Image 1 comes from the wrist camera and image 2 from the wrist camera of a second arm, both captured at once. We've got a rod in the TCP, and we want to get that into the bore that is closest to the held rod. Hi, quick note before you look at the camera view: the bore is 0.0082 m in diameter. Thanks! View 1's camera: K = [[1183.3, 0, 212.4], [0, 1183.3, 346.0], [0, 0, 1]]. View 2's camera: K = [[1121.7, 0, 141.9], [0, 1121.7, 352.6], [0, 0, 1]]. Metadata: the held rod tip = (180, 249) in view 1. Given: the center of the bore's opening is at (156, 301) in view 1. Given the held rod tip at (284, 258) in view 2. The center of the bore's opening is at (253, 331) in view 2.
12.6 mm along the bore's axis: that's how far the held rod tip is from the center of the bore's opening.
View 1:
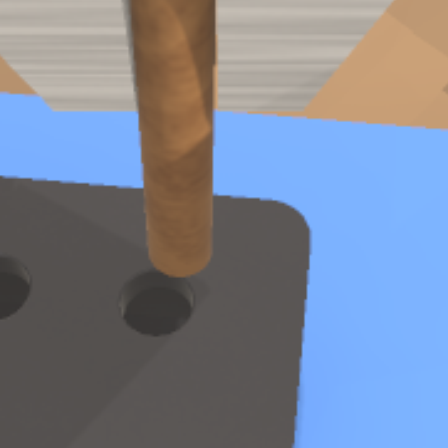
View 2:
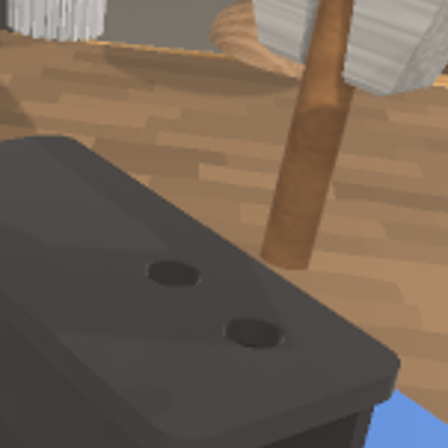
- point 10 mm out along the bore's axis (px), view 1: (151, 259)
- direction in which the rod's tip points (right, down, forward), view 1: [-0.01, 0.46, 0.89]
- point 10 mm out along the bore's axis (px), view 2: (265, 266)
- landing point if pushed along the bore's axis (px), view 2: (268, 342)
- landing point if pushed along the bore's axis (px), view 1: (184, 303)

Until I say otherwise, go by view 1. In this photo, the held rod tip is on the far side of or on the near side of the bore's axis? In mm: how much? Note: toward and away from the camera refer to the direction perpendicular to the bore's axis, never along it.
0.6 mm to the near side

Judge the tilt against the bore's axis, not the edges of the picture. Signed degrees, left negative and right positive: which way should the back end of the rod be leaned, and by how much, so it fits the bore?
-1.5°

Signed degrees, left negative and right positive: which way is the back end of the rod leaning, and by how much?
+1.5°

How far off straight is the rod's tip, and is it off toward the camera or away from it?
3.1°, toward the camera

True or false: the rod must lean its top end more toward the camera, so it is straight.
True

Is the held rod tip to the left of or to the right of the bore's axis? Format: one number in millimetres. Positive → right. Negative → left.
3.0

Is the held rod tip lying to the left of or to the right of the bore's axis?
right

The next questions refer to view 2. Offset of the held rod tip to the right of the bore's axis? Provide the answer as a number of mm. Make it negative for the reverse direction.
2.3

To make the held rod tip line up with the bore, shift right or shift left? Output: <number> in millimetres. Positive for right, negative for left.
-2.3
